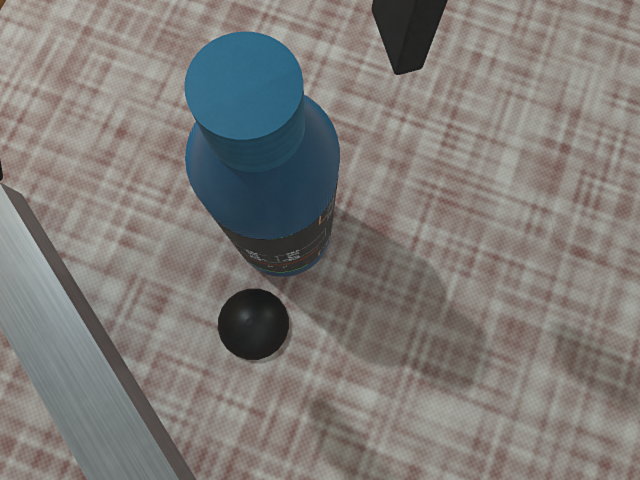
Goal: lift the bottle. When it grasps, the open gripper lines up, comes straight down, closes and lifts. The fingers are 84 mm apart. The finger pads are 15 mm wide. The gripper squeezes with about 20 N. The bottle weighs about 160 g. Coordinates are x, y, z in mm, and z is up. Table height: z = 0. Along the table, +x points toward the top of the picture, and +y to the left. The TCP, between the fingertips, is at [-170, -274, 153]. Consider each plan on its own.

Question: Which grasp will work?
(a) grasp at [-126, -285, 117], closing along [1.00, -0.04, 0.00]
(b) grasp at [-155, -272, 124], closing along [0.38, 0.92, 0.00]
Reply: (b)

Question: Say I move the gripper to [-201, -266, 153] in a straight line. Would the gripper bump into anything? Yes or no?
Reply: No

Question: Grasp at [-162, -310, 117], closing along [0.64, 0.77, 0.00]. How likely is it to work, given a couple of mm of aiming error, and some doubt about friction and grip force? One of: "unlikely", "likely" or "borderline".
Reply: unlikely
